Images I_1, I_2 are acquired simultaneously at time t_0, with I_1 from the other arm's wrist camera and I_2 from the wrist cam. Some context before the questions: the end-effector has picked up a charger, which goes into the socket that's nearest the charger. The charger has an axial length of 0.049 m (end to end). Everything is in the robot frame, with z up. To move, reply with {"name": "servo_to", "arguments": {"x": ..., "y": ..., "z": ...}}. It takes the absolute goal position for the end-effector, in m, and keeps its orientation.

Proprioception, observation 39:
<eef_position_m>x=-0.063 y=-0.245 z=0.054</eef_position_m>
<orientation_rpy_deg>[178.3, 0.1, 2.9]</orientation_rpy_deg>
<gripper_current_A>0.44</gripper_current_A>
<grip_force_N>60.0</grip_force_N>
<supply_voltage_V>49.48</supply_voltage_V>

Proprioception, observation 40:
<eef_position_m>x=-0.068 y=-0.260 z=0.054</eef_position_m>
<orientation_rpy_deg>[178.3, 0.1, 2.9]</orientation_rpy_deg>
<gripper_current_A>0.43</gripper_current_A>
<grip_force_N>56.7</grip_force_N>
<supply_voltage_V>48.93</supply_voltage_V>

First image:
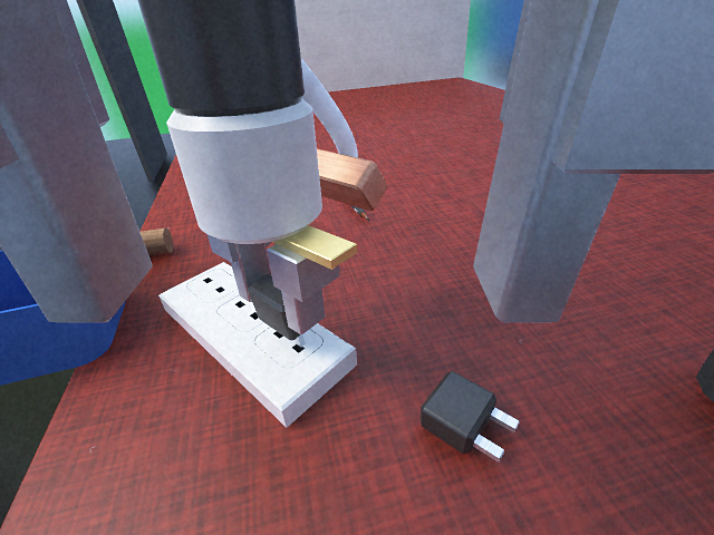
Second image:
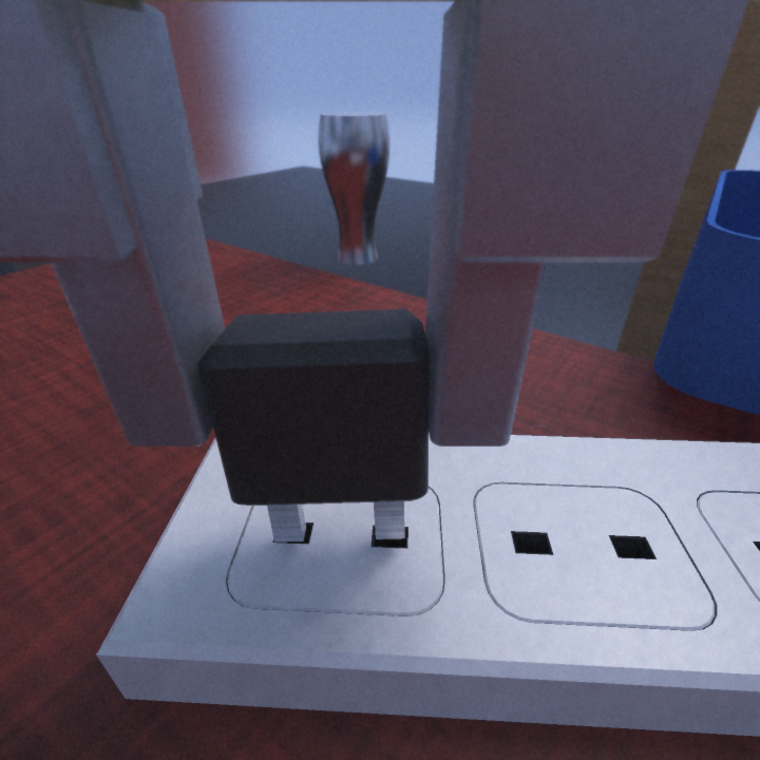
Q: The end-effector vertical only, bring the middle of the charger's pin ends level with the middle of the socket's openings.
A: {"name": "servo_to", "arguments": {"x": -0.068, "y": -0.260, "z": 0.052}}
